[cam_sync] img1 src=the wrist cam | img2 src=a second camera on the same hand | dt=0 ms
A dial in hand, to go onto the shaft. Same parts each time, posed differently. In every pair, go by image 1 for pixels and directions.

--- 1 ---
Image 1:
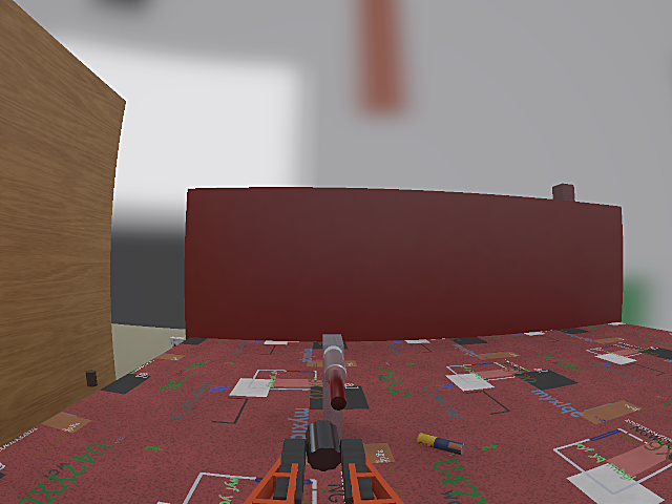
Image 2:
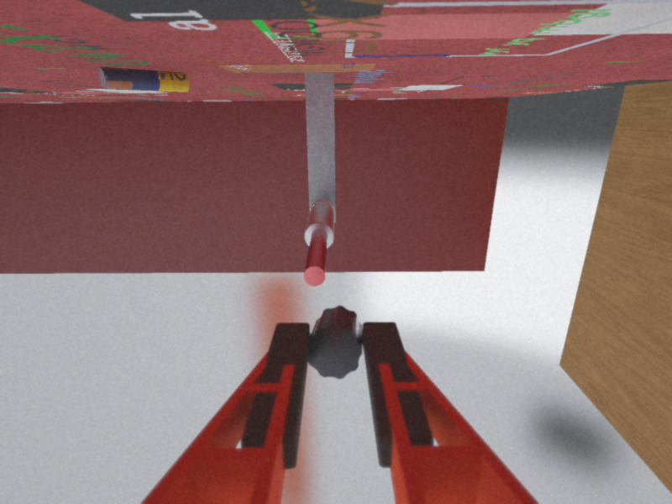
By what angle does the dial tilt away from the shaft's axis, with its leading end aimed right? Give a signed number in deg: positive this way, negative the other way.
-4
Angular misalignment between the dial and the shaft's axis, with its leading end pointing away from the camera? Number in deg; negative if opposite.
-13
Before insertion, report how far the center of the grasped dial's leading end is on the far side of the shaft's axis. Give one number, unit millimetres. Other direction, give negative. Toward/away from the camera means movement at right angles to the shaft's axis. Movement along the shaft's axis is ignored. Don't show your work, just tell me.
-1.3

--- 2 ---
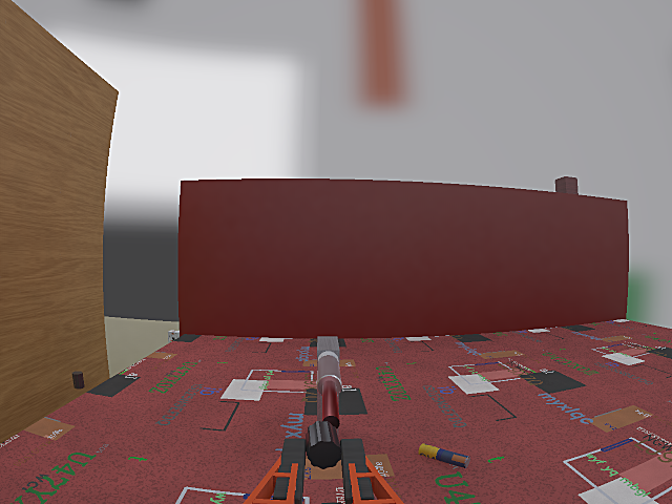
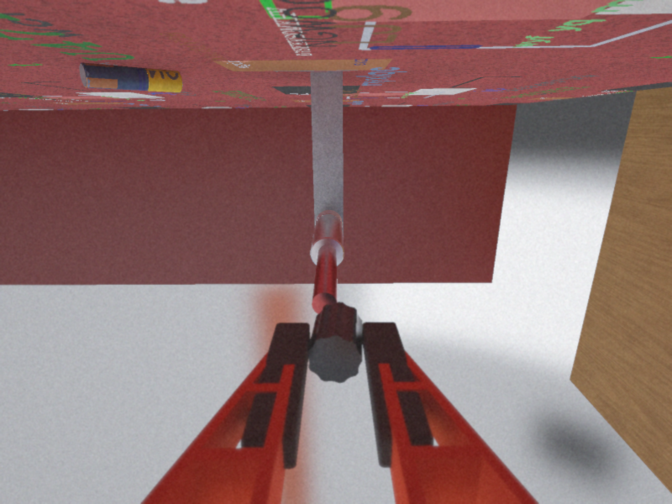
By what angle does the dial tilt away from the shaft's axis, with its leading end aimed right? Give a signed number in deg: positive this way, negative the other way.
-4
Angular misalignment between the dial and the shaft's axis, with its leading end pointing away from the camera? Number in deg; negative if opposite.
0
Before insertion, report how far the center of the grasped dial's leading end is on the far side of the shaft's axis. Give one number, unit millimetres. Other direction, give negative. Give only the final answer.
-0.3

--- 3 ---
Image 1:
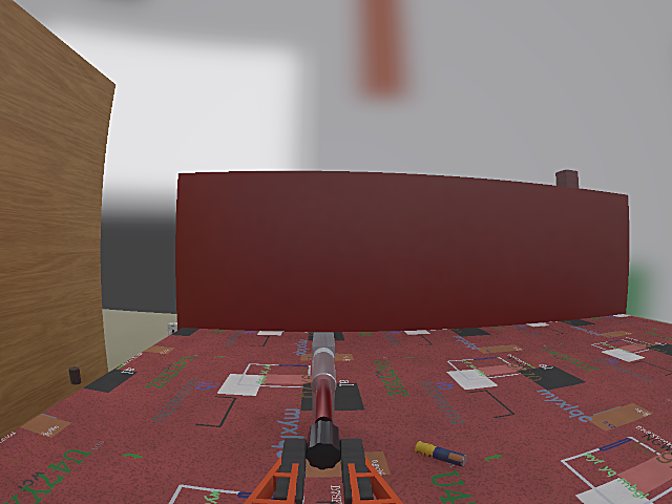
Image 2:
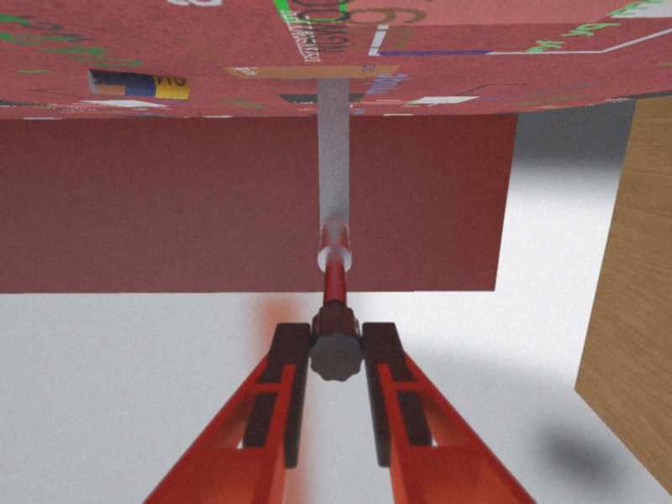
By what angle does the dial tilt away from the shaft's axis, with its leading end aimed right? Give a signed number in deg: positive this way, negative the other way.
+1
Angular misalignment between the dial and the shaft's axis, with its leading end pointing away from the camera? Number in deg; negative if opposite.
-2
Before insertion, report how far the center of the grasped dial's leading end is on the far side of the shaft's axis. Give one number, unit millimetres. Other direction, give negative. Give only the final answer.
+0.1
